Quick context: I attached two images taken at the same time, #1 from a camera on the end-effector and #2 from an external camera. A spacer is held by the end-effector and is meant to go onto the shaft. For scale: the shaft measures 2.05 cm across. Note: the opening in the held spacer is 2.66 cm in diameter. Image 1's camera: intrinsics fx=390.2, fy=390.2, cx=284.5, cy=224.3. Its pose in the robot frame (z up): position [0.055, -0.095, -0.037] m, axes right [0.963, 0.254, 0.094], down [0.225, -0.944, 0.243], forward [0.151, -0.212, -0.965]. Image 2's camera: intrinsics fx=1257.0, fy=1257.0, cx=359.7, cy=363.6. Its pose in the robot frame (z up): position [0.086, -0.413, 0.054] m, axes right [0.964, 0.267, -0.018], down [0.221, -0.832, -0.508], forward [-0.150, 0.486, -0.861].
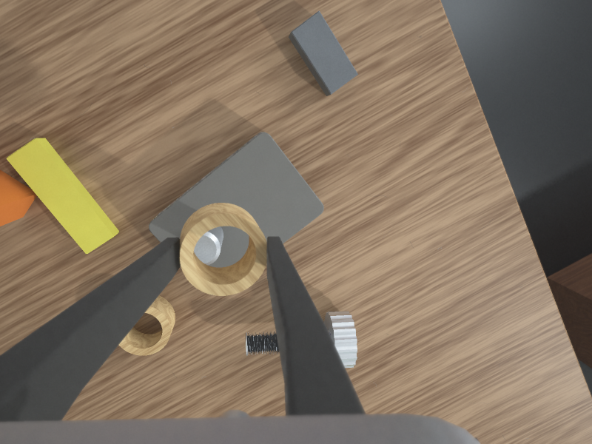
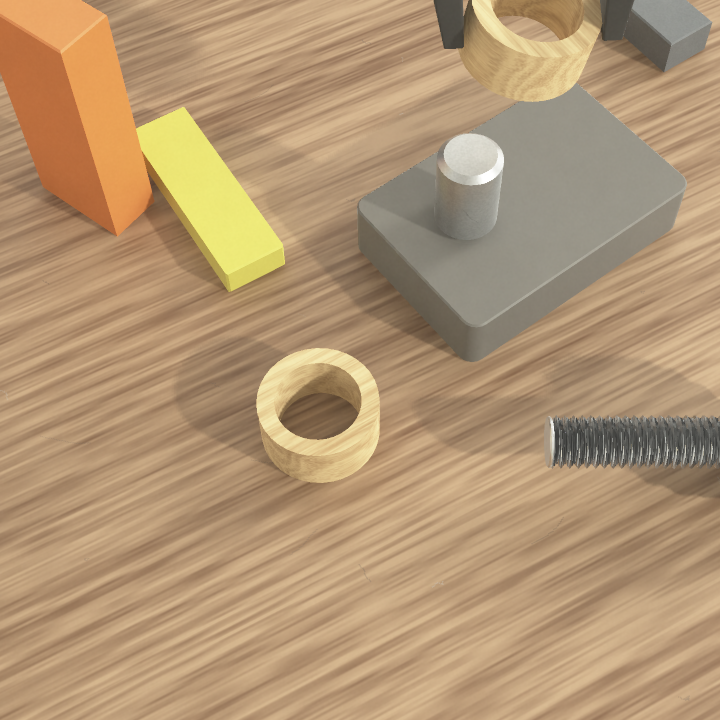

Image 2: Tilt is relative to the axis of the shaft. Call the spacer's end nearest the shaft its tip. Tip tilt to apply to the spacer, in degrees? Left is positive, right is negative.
-9°
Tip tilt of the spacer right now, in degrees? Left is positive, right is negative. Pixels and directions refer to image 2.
+9°
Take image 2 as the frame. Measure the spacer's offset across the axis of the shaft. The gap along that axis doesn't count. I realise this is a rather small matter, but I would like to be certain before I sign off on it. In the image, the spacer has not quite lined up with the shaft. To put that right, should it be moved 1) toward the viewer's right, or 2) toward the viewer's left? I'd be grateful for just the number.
2
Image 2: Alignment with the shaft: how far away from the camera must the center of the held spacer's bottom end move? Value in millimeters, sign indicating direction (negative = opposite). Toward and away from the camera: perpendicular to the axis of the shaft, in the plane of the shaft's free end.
-14.9
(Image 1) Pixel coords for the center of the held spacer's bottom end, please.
(221, 241)
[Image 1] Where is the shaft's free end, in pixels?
(201, 249)
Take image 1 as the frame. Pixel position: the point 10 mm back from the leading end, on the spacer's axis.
(223, 248)
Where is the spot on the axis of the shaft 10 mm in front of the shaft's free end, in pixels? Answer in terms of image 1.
(199, 255)
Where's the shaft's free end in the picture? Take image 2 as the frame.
(470, 154)
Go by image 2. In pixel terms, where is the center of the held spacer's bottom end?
(520, 50)
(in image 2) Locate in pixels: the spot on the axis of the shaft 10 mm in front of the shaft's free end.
(472, 132)
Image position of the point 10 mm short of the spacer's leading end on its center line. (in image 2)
(529, 27)
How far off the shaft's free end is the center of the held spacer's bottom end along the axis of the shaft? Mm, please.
30.1 mm
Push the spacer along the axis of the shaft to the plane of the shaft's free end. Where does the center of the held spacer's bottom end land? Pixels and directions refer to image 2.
(511, 121)
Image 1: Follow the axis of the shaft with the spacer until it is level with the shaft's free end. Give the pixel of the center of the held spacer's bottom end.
(224, 225)
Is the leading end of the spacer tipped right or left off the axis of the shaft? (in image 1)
left
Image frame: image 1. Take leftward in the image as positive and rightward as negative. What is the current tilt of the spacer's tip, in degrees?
9°
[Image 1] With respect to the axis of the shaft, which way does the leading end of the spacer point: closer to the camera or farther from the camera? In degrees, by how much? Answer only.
0°
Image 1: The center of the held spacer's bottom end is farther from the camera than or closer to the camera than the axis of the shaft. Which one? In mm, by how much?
16.8 mm closer
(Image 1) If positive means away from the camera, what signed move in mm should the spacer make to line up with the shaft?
+16.8 mm
